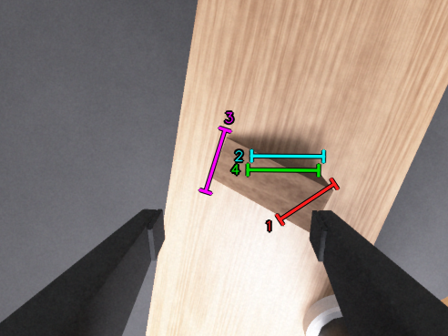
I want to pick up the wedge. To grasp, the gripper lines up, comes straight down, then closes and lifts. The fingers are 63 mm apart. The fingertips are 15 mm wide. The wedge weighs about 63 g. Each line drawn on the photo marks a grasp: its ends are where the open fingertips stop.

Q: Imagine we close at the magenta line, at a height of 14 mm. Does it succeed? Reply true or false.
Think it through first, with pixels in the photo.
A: Open fingertips: (205, 191) and (225, 129)
Way in: clear.
Between the pads: nothing. They close 8 mm short of it.
Answer: false
